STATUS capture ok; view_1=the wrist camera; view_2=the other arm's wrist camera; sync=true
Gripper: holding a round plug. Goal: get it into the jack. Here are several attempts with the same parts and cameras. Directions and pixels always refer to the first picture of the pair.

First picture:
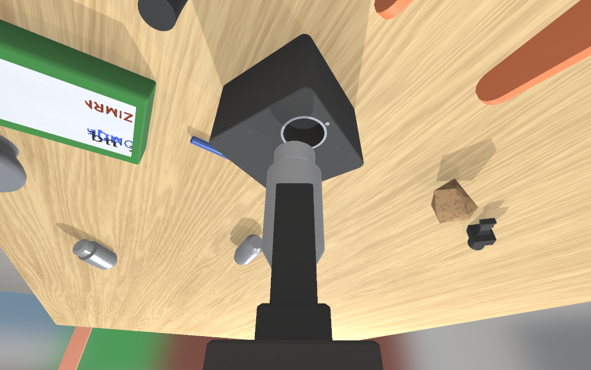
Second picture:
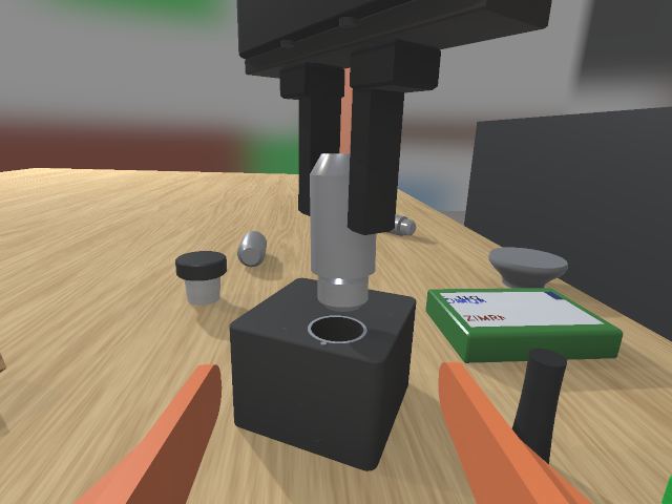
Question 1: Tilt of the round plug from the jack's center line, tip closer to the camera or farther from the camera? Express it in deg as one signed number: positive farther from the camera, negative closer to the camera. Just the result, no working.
-3

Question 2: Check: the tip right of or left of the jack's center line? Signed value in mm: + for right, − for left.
-4.3
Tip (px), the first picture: [294, 149]
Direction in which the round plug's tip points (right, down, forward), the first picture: [0.01, -0.85, 0.53]
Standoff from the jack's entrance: 7.3 mm

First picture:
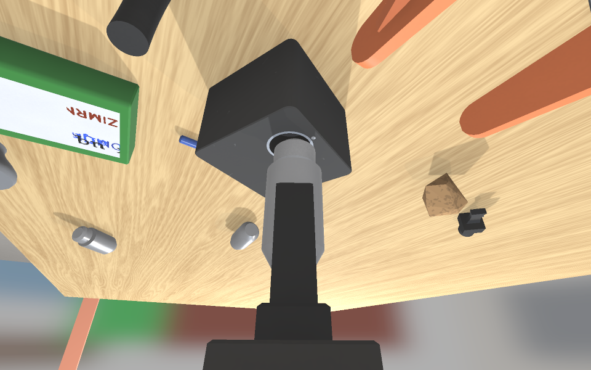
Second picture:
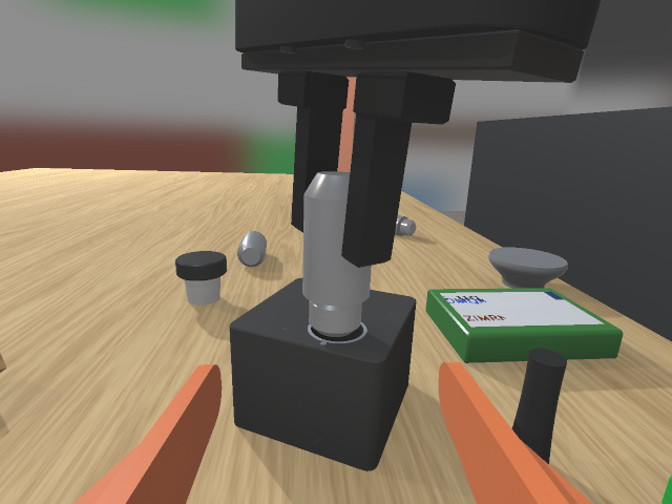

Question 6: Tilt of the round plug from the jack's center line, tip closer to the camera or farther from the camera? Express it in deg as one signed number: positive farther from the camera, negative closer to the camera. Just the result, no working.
0

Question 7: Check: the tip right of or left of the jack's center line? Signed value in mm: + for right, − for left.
2.2
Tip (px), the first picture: [294, 147]
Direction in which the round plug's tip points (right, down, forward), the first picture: [0.01, -0.87, 0.49]
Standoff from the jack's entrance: 1.3 mm

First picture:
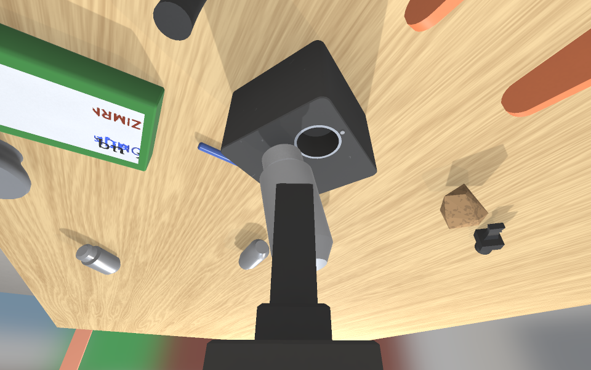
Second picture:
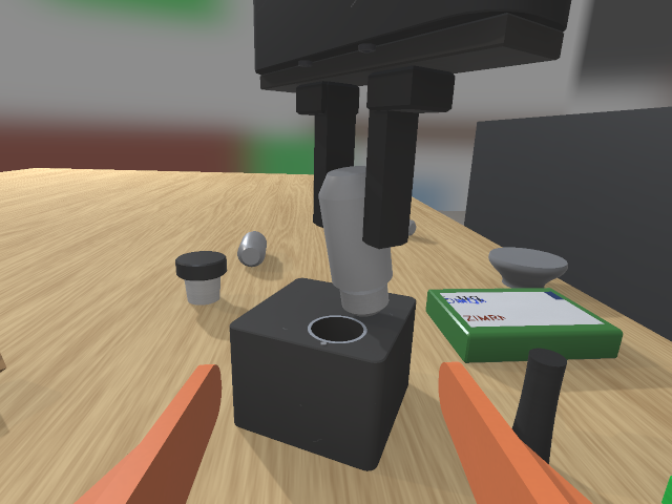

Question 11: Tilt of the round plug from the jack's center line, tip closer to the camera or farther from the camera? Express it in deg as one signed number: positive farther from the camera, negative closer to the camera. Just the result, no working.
-1

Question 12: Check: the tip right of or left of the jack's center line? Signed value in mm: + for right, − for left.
-17.3
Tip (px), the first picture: [280, 153]
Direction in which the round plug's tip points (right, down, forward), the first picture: [-0.20, -0.80, 0.57]
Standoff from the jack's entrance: 2.6 mm

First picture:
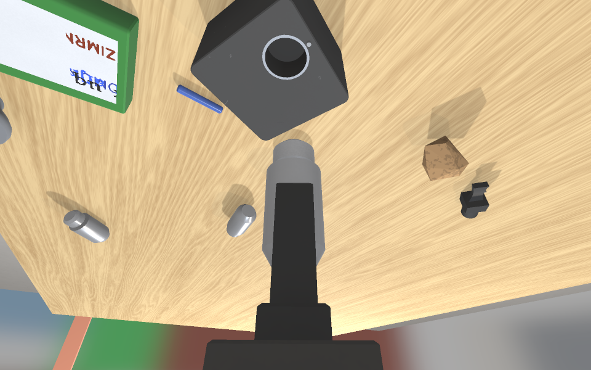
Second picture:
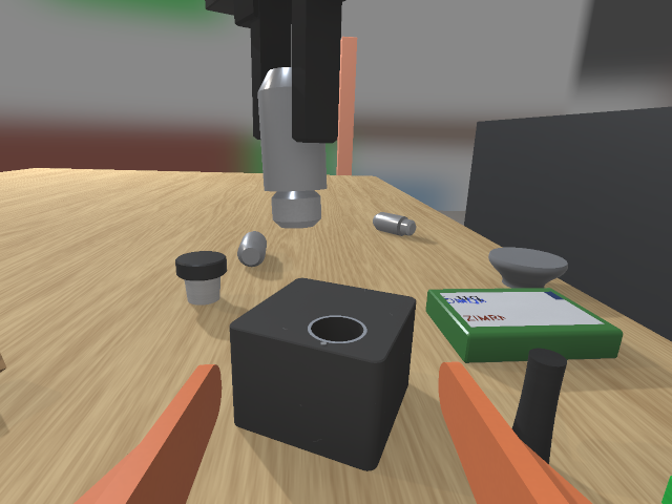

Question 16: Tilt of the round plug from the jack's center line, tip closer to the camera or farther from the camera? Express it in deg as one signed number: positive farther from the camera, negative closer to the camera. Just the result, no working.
-5

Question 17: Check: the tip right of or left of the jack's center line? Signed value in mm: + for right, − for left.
4.7
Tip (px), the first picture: [293, 147]
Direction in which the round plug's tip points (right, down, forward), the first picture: [0.00, -0.86, 0.50]
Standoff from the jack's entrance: 34.6 mm

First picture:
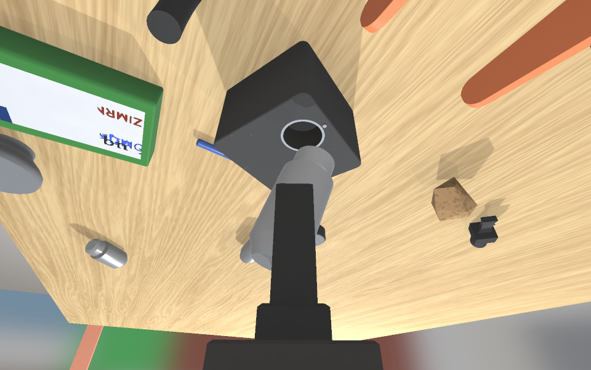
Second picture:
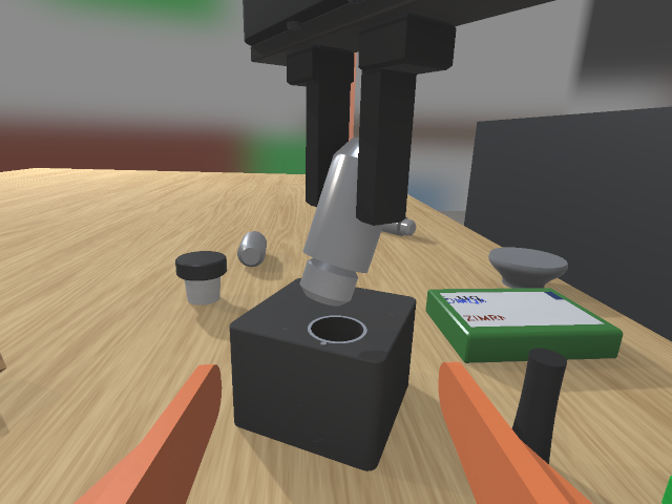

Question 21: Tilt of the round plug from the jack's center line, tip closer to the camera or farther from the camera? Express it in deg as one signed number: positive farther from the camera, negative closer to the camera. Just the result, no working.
2

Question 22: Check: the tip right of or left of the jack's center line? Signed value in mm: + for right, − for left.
6.7
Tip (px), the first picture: [316, 156]
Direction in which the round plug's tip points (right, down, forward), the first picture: [0.34, -0.76, 0.55]
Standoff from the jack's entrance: 13.3 mm

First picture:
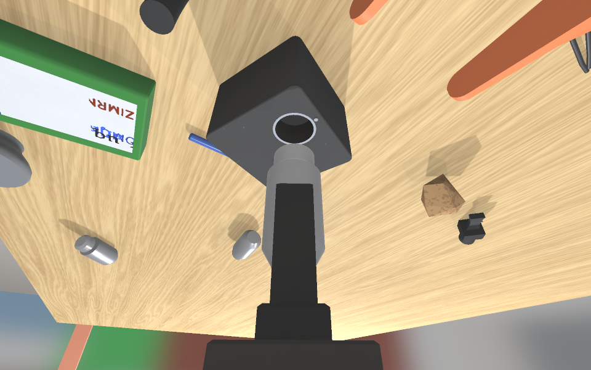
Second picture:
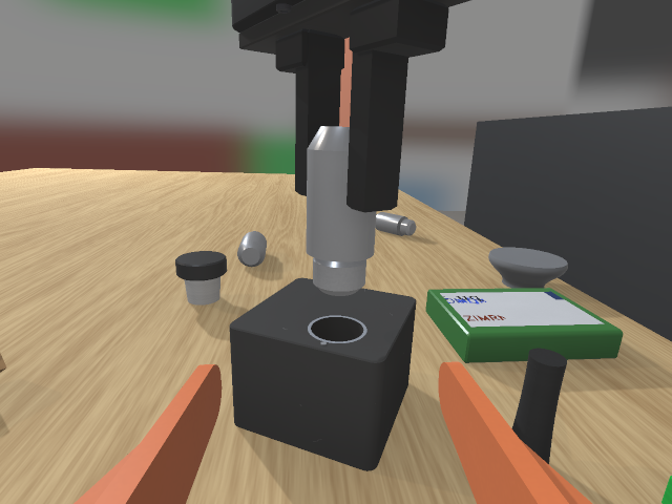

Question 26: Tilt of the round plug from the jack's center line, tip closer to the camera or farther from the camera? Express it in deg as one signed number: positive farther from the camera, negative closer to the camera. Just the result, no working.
0

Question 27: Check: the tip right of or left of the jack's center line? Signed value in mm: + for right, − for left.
0.0
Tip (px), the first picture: [294, 153]
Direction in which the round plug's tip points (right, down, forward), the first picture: [0.00, -0.81, 0.58]
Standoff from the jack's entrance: 15.7 mm
